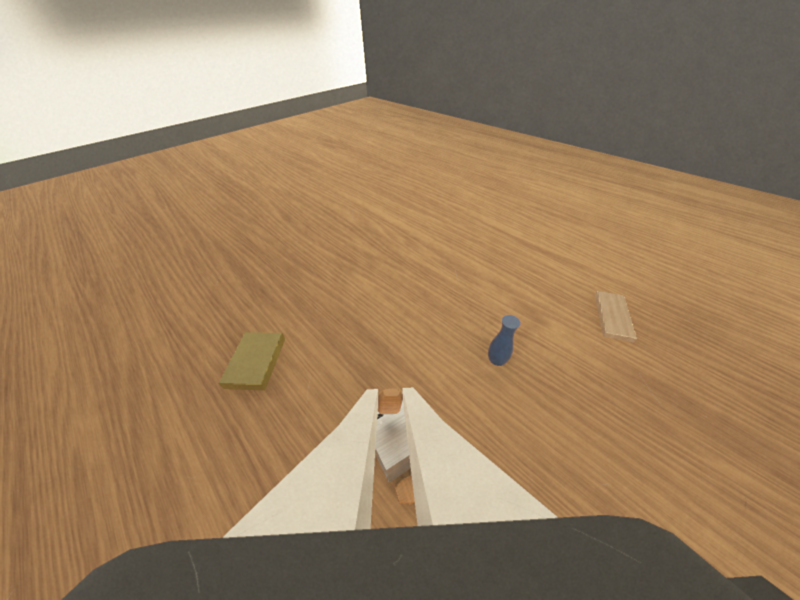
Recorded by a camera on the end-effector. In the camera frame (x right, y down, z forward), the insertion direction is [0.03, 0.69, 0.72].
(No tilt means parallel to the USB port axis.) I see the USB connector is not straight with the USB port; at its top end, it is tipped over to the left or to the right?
It is tipped to the right.
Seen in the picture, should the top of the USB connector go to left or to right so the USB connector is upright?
left
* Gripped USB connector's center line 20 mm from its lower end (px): [390, 400]
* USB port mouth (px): [377, 416]
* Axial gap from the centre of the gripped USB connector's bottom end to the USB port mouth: 9.0 mm
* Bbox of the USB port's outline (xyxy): [371, 412, 383, 421]
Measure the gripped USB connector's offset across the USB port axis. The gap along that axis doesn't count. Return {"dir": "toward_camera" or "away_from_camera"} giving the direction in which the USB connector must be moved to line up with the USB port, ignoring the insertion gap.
{"dir": "away_from_camera"}
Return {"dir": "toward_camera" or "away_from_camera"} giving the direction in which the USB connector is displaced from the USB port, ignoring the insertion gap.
{"dir": "toward_camera"}
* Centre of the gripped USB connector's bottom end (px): [388, 412]
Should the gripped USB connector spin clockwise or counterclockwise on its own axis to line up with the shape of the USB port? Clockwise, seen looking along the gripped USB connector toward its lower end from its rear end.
Counterclockwise
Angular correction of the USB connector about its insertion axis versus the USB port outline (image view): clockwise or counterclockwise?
counterclockwise
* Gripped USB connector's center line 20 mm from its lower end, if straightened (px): [386, 398]
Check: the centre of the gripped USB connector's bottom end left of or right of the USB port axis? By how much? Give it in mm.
7.1 mm right
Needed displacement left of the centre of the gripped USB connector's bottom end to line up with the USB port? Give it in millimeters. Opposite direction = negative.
7.1
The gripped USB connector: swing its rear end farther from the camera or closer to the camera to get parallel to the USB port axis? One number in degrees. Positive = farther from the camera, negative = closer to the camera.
5
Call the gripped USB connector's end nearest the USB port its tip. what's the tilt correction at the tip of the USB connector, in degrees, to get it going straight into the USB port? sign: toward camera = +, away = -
+5°
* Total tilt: 8°
